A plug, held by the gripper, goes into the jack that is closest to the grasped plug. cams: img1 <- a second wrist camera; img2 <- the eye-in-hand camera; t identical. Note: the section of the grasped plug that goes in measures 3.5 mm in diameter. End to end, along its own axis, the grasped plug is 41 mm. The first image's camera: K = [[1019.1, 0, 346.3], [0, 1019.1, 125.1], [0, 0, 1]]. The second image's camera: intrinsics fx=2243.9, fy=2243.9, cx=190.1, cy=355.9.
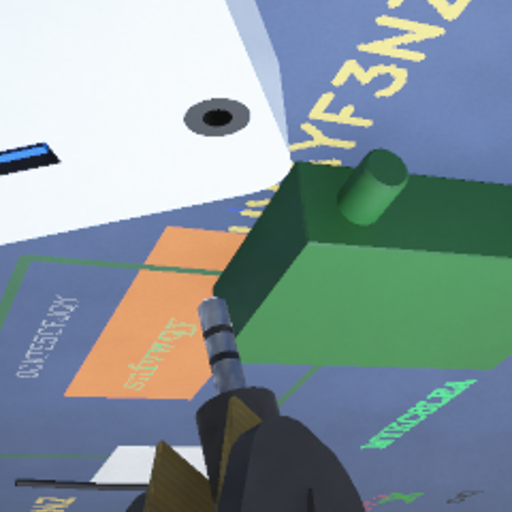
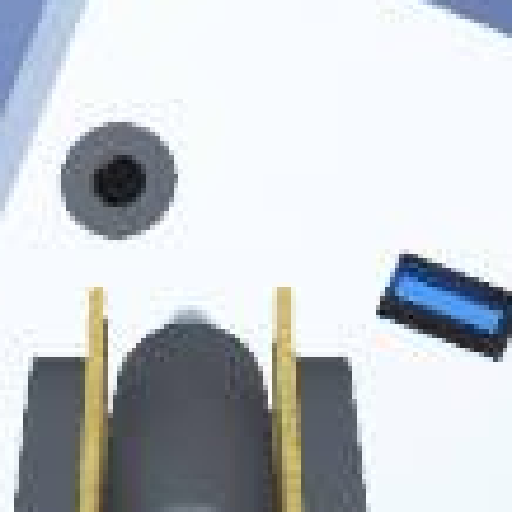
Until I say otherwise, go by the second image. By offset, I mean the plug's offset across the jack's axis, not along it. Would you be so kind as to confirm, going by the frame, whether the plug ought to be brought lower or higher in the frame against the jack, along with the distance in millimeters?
Higher, 4.0 mm

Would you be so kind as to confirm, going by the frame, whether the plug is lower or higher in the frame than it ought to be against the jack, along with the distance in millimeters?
Lower, 4.0 mm

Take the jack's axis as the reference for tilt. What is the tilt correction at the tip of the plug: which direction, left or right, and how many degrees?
Left, 11°
